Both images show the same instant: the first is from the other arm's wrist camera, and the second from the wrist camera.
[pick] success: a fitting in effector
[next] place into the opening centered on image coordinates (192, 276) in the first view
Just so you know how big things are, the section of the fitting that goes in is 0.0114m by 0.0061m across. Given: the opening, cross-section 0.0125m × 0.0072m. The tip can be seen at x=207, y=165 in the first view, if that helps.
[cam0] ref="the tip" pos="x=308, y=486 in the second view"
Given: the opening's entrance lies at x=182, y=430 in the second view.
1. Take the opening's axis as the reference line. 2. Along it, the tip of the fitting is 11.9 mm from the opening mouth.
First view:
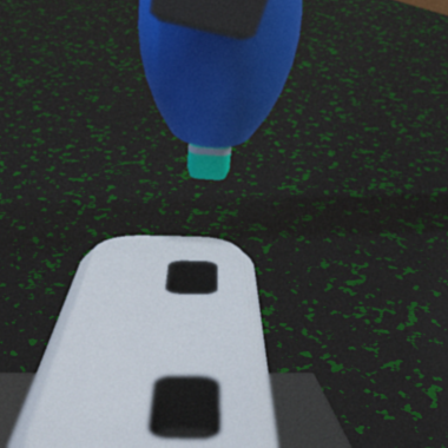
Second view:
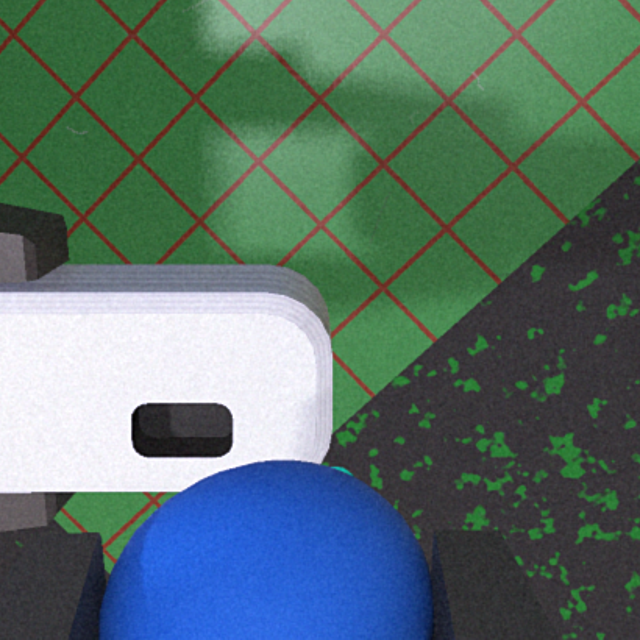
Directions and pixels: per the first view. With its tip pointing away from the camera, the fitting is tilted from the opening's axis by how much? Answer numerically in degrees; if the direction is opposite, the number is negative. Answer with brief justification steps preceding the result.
Tip at x=207, y=165
20 mm back along its center line: x=217, y=38
If it were straight, that would be at x=210, y=34
The difference has a component of 2.4 px towards the camera
At about 0.79 px/mm, that's 2.4 / 0.79 = 3.0 mm
Its rear end leans asin(3.0 / 20) = 9° that way, so its tip points away from the camera
Answer: 9
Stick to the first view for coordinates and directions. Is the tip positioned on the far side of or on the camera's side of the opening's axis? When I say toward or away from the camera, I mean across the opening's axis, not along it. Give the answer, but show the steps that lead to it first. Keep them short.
The first view: tip at x=207, y=165, opening at x=192, y=276
The second view: tip at x=308, y=486, opening at x=182, y=430
Let g be the gap along the axis, d the offset away from the first view's camera, and s the offset to the right in the first view
s ≈ 2.0 mm
In the first view it looks 16.8 mm out along the axis: 0.93 g + 0.38 d = 16.8
In the second view it looks 15.3 mm across the axis (right is positive): 0.96 d + 0.27 s = 15.3
Solving: g = 11.8 mm, d = 15.4 mm
Answer: Far side
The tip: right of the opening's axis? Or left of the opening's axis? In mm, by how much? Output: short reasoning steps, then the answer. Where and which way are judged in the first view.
Tip at x=207, y=165, opening at x=192, y=276
Gap along the axis ≈ 11.9 mm
Pushed straight in, it lands at x=206, y=239
Its miss has a component of 13.5 px right
Scale that way ≈ 6.79 px/mm
Offset = 13.5 / 6.79 = 2.0 mm
Answer: Right, 2.0 mm
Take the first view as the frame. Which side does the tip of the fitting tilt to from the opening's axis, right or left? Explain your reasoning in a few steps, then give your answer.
Tip at x=207, y=165
20 mm back along its center line: x=217, y=38
If it were straight, that would be at x=210, y=34
The difference has a component of 7.4 px right
At about 6.89 px/mm, that's 7.4 / 6.89 = 1.1 mm
Its rear end leans asin(1.1 / 20) = 3° that way, so its tip points left
Answer: Left
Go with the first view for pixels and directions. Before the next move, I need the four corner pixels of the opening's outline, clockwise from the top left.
x=168, y=259, x=217, y=260, x=218, y=295, x=164, y=294
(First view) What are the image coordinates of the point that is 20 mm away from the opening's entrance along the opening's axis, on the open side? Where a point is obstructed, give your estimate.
x=194, y=136
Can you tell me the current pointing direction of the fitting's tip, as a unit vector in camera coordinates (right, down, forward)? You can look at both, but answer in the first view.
[-0.07, 0.92, 0.39]
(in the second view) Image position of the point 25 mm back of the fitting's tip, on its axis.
x=267, y=615
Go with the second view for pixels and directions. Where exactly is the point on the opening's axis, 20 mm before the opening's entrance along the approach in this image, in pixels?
x=162, y=503
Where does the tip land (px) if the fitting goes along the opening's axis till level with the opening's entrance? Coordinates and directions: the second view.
x=307, y=444
